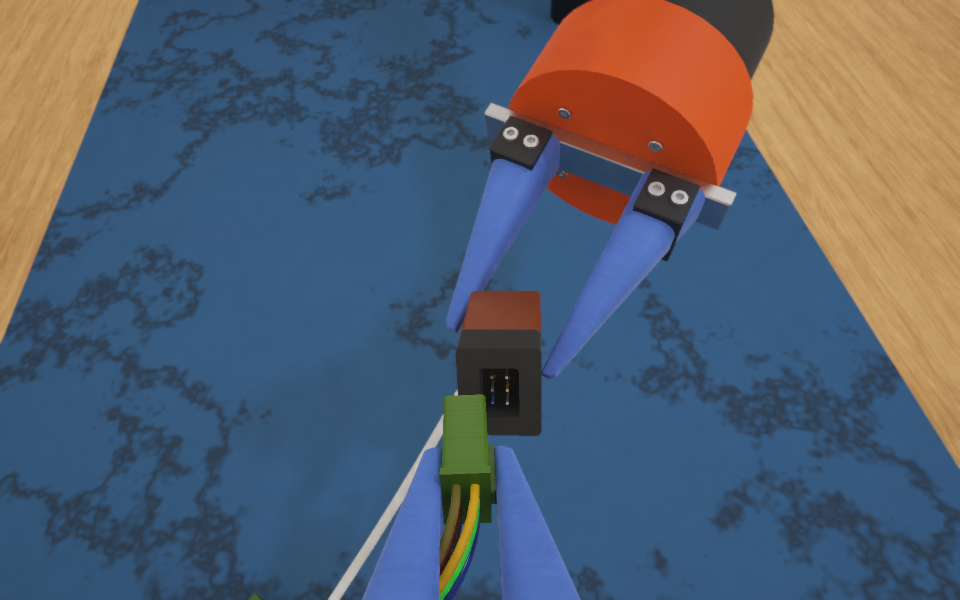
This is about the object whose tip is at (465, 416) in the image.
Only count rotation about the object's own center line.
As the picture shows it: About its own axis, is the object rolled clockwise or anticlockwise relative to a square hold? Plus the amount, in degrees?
1° anticlockwise
